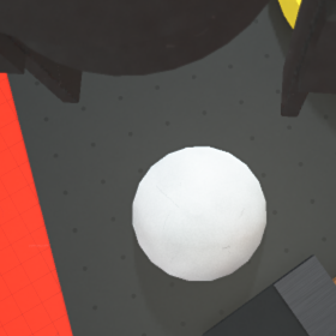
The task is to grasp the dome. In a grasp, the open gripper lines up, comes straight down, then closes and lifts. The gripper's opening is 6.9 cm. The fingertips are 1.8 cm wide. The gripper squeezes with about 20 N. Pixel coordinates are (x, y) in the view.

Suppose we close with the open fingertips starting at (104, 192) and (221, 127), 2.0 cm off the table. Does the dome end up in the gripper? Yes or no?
No
